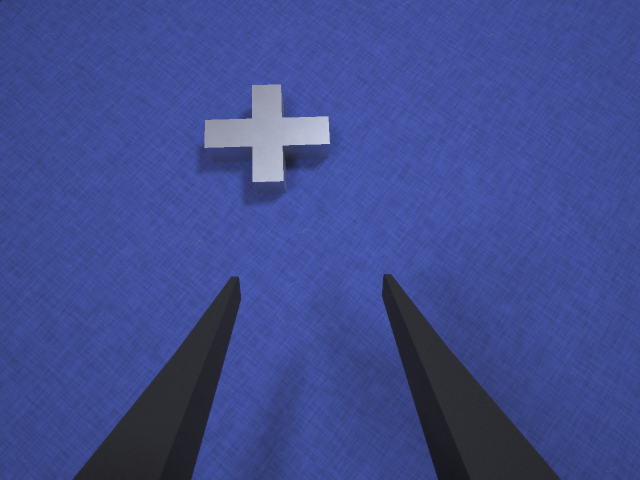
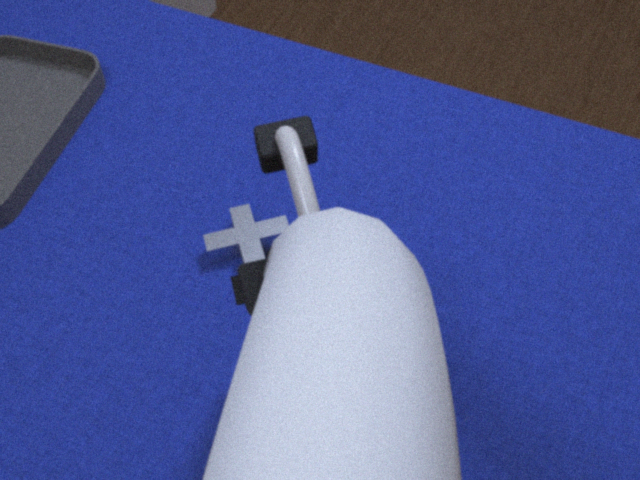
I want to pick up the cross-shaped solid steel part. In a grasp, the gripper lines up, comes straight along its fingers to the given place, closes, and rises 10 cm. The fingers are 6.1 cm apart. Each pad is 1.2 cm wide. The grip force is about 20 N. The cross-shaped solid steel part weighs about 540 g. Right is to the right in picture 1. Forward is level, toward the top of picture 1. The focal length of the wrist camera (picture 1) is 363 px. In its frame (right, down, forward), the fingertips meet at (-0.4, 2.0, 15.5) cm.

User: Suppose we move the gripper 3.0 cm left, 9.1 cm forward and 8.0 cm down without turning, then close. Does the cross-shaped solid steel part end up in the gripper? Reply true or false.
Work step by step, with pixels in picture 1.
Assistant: Open fingertips: (223, 160) and (312, 160)
Their height above the table: 2.0 cm
Way in: clear.
The fingers overlap it by 1.0 cm from their tips.
Width at the pads: 2.0 cm
Once gripped, the pads press on it head-on.
Weight: about 540 g
Center of mass: (269, 140)
The pads can hold that.
Answer: true

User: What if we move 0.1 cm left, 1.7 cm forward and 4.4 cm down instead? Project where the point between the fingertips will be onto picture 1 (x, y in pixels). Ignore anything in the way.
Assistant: (309, 259)

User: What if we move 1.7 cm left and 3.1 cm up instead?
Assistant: (262, 279)

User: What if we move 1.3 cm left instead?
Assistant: (281, 285)

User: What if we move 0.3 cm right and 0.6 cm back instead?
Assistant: (319, 300)
